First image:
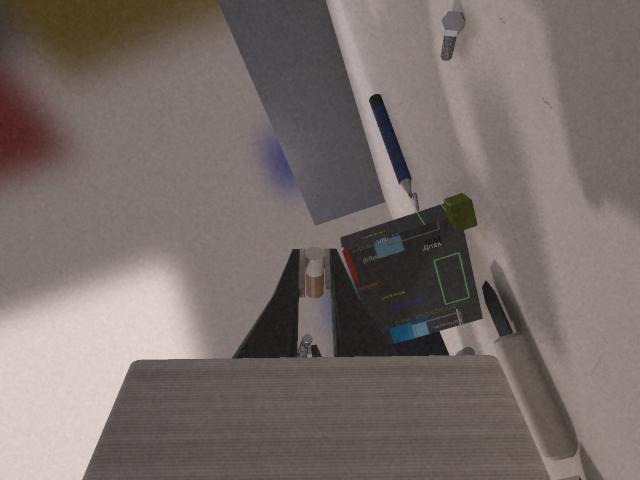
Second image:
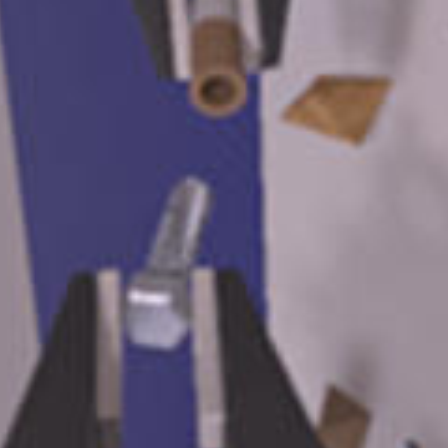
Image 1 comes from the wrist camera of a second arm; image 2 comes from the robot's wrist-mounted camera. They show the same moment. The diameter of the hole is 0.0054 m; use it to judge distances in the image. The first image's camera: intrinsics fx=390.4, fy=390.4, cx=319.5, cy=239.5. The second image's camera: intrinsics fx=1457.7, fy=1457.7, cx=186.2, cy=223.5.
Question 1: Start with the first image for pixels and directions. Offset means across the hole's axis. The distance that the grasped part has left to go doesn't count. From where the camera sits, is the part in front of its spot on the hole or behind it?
in front

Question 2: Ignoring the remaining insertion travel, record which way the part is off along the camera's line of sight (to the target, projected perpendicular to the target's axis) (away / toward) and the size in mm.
Toward, 4.7 mm

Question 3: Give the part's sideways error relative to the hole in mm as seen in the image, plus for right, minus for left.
-3.6 mm

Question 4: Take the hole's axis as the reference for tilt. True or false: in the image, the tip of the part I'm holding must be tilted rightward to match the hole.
False
